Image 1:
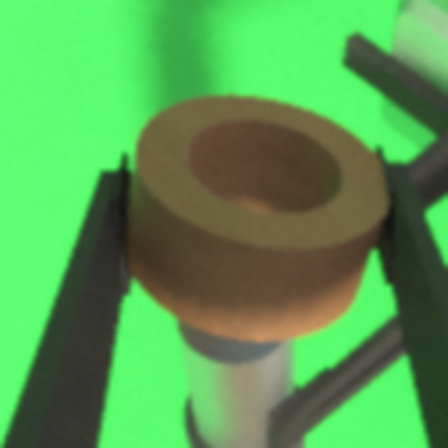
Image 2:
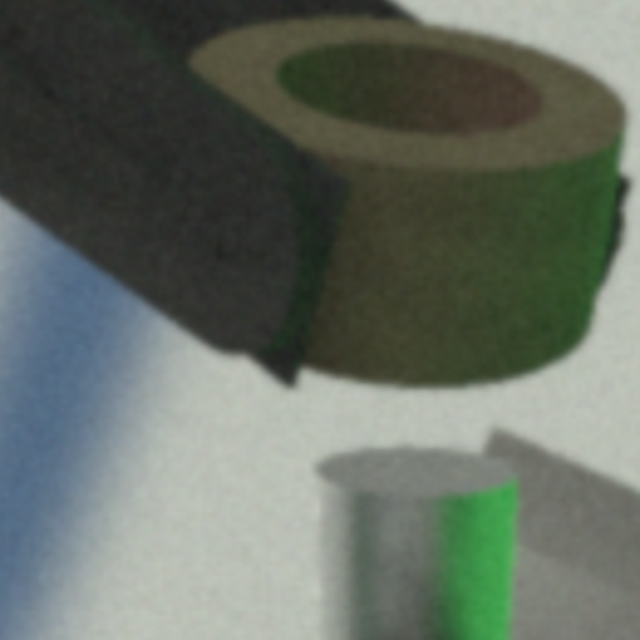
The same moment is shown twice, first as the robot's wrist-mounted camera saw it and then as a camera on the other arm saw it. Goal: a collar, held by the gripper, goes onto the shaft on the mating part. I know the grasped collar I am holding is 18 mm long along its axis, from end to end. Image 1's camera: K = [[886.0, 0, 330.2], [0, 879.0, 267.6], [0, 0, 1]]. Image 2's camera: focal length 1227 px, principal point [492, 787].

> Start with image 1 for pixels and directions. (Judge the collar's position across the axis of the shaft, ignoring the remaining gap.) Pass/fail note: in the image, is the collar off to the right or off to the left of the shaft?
Off to the right
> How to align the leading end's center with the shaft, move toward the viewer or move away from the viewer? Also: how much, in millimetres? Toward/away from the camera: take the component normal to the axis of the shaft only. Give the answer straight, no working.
0 mm
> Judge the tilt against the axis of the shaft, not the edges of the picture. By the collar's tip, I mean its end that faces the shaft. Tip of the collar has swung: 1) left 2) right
1
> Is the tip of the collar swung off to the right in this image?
No.
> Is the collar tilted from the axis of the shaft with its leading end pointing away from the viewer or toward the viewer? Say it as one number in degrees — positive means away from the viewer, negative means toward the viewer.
-14
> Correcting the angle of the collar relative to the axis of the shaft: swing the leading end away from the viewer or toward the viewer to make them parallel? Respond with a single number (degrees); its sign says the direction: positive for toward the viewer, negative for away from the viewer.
-14
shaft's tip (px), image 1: [235, 311]
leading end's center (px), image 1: [246, 256]
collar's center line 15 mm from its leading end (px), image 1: [262, 182]
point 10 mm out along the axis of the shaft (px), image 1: [232, 280]
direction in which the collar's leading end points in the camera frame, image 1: [-0.22, 0.73, 0.64]
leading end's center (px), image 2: [400, 292]
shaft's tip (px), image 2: [416, 469]
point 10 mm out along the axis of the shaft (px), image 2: [417, 371]
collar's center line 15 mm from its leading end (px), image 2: [409, 127]
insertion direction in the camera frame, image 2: [-0.04, 0.88, 0.47]
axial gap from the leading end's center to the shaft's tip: 18 mm
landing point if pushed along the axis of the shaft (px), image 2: [400, 473]
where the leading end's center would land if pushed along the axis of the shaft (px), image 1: [249, 311]
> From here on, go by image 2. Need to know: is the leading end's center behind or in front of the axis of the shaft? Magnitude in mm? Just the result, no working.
in front, 2 mm
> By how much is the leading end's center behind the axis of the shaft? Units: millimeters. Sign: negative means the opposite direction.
-2
